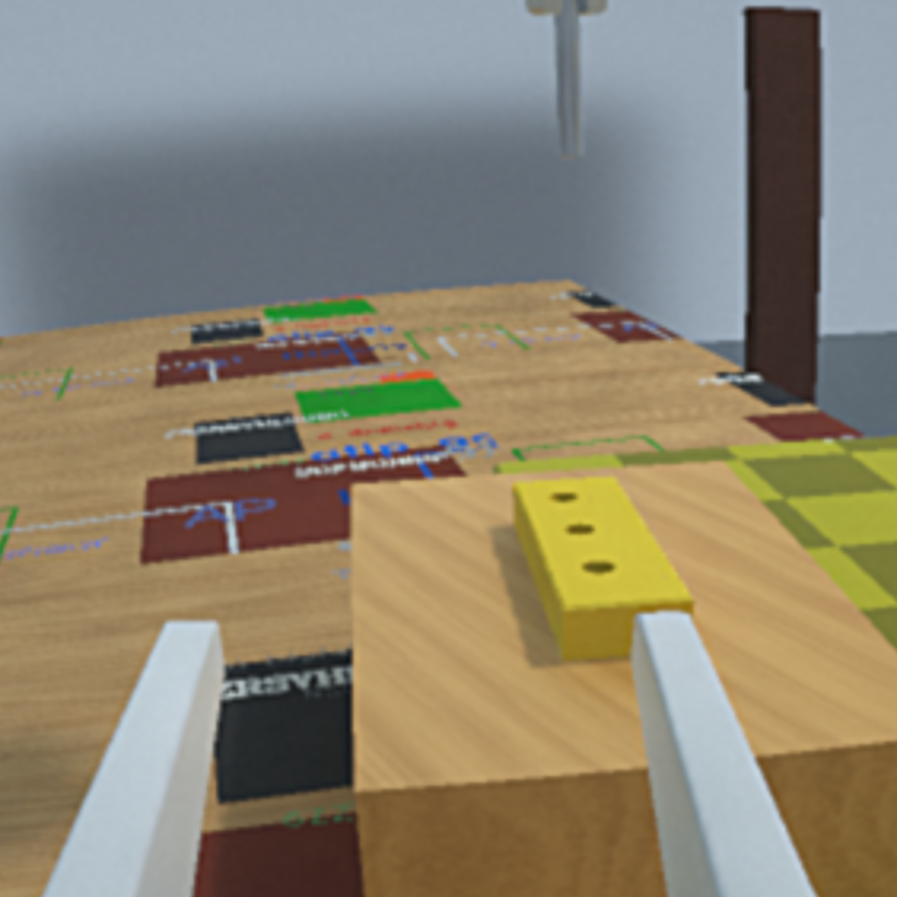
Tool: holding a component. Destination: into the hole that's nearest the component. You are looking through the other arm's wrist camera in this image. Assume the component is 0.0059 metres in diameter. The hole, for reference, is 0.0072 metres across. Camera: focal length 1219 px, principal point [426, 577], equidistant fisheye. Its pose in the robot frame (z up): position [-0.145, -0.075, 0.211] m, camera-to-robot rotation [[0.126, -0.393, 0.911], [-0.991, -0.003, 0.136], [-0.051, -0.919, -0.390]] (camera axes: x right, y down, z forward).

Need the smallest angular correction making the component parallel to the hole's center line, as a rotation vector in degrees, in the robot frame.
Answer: [0, -6, 0]
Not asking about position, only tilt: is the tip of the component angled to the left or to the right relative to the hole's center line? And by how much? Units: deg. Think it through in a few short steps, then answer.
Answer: Tip at [571, 156]
30 mm back along its center line: [567, 29]
If it were straight, that would be at [566, 27]
The difference has a component of 0.5 px to the right
At about 4.4 px/mm, that's 0.5 / 4.4 = 0.1 mm
Its top leans asin(0.1 / 30) = 0° that way
So: 0 degrees
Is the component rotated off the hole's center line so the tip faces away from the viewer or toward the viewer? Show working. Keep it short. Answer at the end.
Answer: If it were straight, the component would be seen about 87° from end-on
It's seen about 93° from end-on
Its top leans 93 - 87 = 6° away from the viewer, so its tip points toward the viewer
So: toward
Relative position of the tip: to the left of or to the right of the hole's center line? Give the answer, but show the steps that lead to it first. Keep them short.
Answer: Tip at [571, 156], hole at [563, 497]
Gap along the axis ≈ 83.1 mm
Pushed straight in, it lands at [577, 496]
Its miss has a component of 14.5 px to the right
Scale that way ≈ 4.04 px/mm
Offset = 14.5 / 4.04 = 3.6 mm
So: right
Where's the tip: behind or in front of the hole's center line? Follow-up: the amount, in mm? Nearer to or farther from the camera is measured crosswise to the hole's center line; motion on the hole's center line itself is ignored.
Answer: Hard to tell from this view: somewhere between 3.0 mm in front and 8.0 mm behind. I'd look again from closer, or from another side.
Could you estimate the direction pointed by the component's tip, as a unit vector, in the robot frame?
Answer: [-0.11, 0.00, -0.99]
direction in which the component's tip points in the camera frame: [0.04, 0.96, 0.29]
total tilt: 6 degrees
